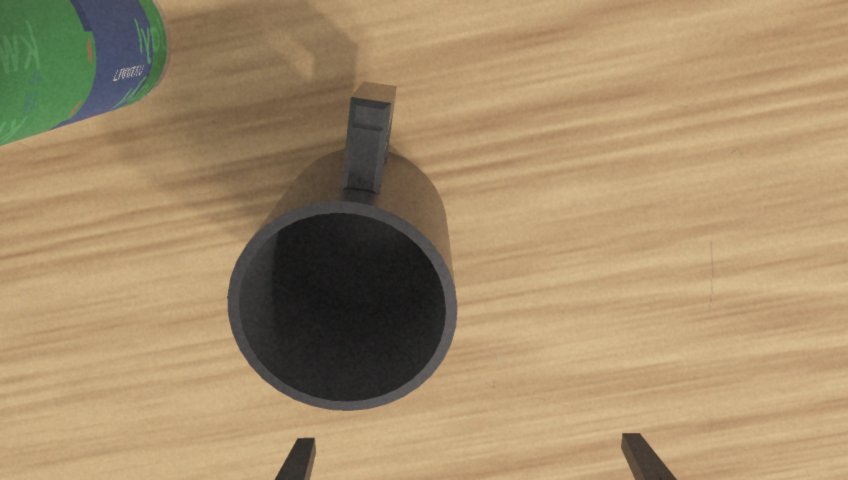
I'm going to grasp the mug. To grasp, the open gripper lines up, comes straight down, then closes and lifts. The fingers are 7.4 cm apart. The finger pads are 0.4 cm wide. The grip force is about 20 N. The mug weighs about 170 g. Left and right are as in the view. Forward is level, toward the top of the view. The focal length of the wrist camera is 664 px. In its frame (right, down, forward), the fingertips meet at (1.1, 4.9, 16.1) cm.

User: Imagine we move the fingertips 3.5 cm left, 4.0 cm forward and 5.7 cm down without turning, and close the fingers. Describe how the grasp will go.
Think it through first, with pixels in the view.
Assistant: Open fingertips: (220, 217) and (463, 214)
Their height above the table: 7.1 cm
Way in: clear.
The fingers overlap it by 1.0 cm from their tips.
They meet a corner or a slope.
That's too steep for friction to hold.
Answer: It slips out as the fingers close.

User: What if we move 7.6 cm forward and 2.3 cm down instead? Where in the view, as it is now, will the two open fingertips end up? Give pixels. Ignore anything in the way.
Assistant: (313, 113) and (625, 109)

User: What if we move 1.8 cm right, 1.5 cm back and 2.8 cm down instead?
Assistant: (396, 427) and (652, 423)

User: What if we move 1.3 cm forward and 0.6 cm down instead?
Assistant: (316, 385) and (619, 381)

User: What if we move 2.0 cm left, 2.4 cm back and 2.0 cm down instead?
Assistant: (261, 472) and (523, 468)

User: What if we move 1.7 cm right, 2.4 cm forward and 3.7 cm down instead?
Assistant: (389, 292) and (651, 288)

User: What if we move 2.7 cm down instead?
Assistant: (330, 385) and (593, 381)
